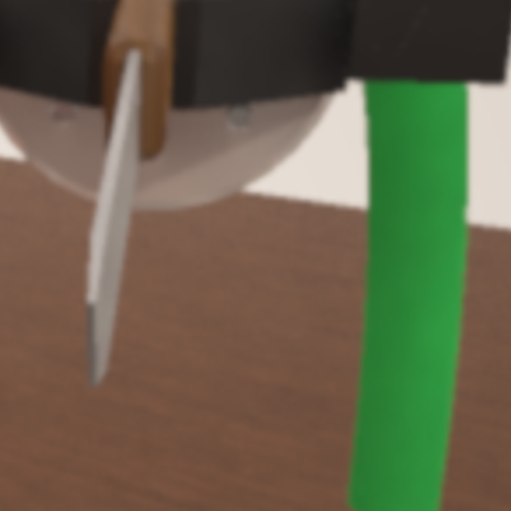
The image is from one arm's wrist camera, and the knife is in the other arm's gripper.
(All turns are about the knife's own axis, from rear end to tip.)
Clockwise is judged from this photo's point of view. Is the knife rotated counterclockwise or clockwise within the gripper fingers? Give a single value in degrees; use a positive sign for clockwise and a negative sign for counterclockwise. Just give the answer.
-1.9
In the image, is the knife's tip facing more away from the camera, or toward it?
Toward
